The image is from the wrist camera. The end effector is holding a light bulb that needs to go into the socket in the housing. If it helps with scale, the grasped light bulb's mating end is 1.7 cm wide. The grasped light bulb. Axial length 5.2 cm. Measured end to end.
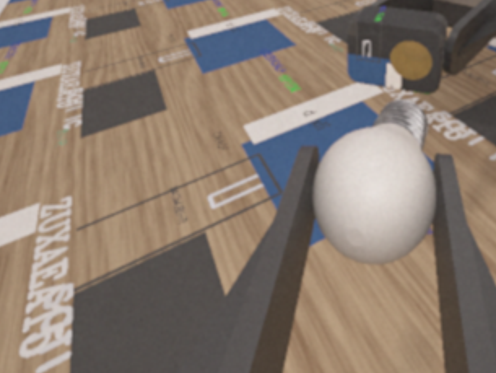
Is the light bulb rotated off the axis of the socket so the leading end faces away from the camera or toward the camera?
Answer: Away
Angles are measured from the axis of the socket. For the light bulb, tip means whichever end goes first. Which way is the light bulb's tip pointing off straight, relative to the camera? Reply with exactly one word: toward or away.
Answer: away
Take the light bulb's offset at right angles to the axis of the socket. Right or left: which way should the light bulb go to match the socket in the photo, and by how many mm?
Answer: Left, 5 mm
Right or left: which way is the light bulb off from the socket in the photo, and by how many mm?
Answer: Right, 5 mm
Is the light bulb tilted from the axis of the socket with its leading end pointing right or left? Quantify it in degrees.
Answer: 2° right
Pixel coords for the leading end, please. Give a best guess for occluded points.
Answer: [403, 121]
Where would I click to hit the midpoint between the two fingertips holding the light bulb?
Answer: [375, 168]
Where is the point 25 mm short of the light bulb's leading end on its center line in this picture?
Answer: [385, 166]
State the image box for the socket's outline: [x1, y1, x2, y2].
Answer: [390, 41, 431, 79]
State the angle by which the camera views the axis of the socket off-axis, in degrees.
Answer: 28
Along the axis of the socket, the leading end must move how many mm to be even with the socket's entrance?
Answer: 40 mm
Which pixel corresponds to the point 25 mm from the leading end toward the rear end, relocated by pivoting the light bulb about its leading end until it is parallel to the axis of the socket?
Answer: [386, 173]
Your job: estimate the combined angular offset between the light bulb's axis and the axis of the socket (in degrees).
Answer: 5
